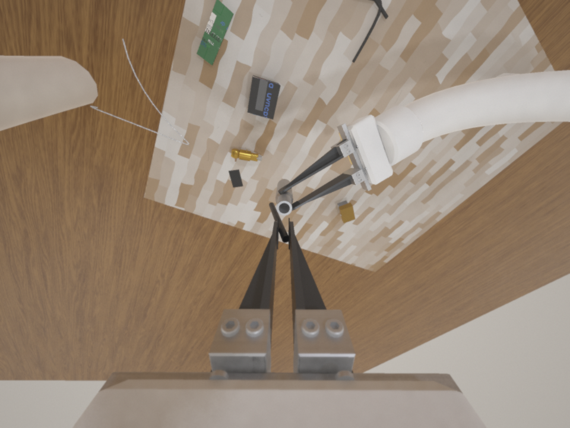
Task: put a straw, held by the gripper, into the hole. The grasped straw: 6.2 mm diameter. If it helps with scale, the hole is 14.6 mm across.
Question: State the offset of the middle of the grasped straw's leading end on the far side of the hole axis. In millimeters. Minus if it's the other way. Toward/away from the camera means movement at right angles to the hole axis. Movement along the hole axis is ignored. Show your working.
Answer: Tip at (271, 204), hole at (284, 208)
Gap along the axis ≈ 24.2 mm
Pushed straight in, it lands at (272, 198)
Its miss has a component of 8.7 px closer to the camera
Scale that way ≈ 0.73 px/mm
Offset = 8.7 / 0.73 = 11.9 mm
=> -11.9
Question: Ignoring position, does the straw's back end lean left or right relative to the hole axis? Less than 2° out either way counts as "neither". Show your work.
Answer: Tip at (271, 204)
50 mm back along its center line: (278, 222)
If it were straight, that would be at (268, 222)
The difference has a component of 10.3 px right
At about 1.07 px/mm, that's 10.3 / 1.07 = 9.6 mm
Its back end leans asin(9.6 / 50) = 11° that way, so its tip points left
=> Right
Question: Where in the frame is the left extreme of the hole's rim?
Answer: (278, 207)
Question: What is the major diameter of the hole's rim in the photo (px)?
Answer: 11
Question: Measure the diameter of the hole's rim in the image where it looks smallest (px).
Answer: 10
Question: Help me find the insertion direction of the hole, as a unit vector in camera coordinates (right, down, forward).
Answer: [0.00, -0.37, 0.93]
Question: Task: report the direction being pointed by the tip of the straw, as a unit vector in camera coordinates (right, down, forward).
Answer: [-0.20, -0.37, 0.91]
